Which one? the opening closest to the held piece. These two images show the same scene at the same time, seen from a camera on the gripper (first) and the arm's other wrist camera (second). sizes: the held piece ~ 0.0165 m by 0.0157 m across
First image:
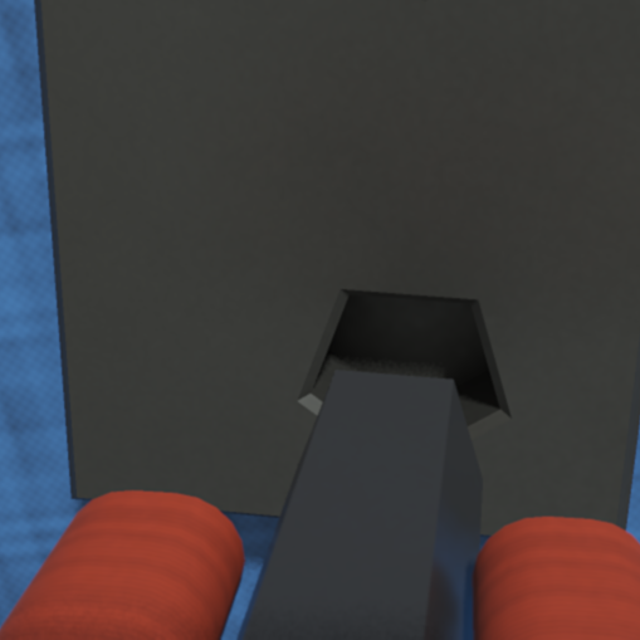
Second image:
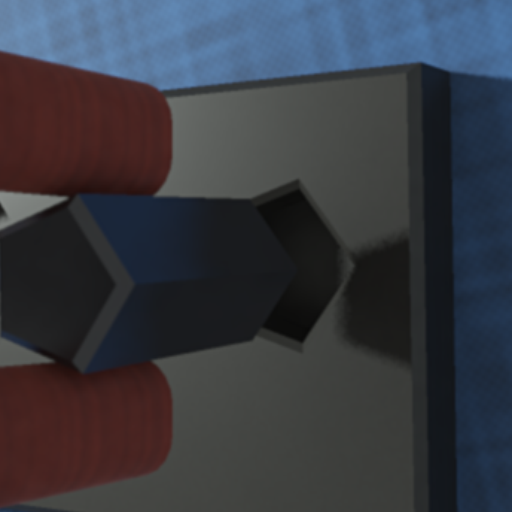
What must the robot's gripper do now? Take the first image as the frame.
It's lined up and straight, so slide it straight in.
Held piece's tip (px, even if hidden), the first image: (392, 438)
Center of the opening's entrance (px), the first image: (405, 378)
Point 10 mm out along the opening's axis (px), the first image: (393, 436)
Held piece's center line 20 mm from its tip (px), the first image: (358, 602)
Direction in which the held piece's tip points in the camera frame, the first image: [0.08, -0.30, 0.95]
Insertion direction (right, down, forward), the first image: [0.08, -0.29, 0.95]
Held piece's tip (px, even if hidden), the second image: (234, 269)
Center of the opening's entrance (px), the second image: (275, 266)
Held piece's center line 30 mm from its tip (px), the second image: (87, 281)
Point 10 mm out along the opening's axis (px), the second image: (237, 269)
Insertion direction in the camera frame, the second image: [0.55, -0.05, 0.83]
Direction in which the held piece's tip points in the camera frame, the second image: [0.55, -0.04, 0.83]
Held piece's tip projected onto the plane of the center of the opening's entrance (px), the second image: (274, 266)
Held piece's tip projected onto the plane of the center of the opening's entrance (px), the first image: (405, 378)
